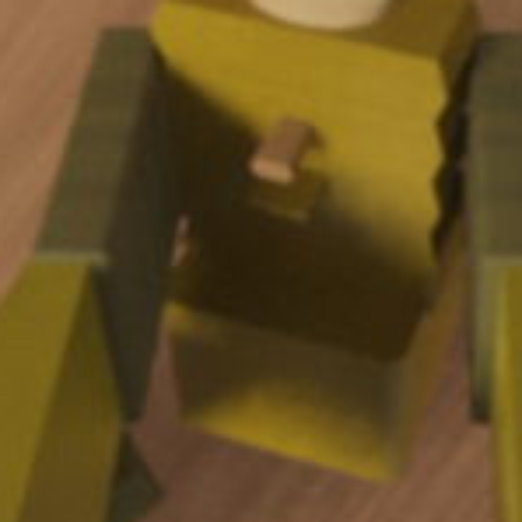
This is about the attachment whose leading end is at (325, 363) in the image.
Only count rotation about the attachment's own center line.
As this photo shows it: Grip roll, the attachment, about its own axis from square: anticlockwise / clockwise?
clockwise

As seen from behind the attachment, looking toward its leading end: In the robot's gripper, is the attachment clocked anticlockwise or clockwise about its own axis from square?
clockwise

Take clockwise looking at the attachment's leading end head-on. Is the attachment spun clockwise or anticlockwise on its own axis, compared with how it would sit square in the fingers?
anticlockwise

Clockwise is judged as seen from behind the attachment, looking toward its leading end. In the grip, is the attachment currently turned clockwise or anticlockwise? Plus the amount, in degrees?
clockwise, 17°
